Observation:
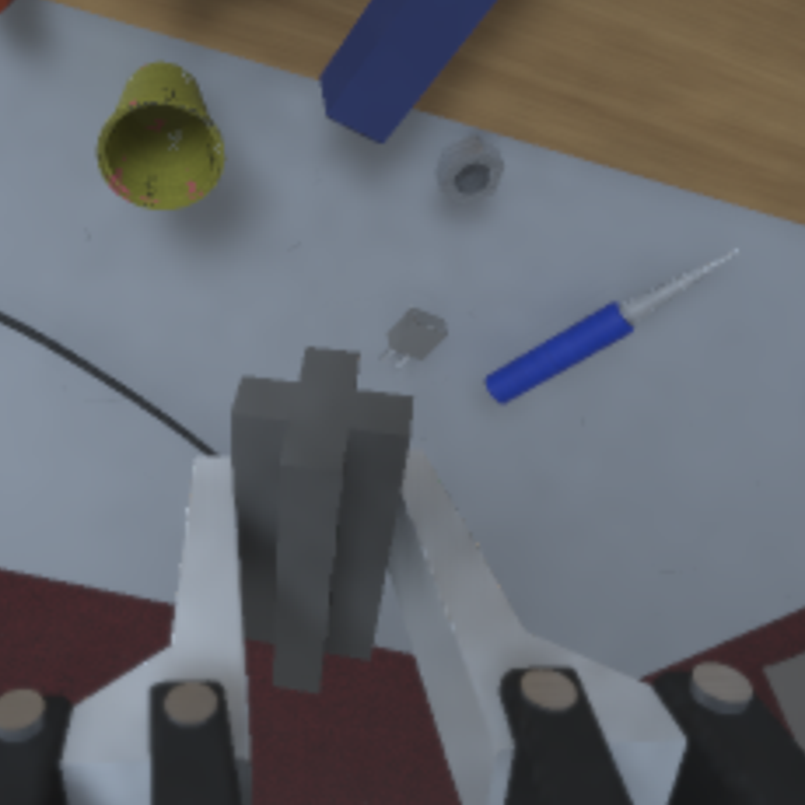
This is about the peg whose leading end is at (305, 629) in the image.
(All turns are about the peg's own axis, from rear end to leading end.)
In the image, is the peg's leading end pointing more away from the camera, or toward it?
Away

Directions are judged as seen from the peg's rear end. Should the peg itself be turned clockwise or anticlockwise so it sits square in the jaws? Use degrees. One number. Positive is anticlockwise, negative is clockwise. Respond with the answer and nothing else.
14

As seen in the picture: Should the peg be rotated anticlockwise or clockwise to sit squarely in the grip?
Anticlockwise

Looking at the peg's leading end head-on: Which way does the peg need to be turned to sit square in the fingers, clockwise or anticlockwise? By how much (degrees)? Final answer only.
14 degrees clockwise
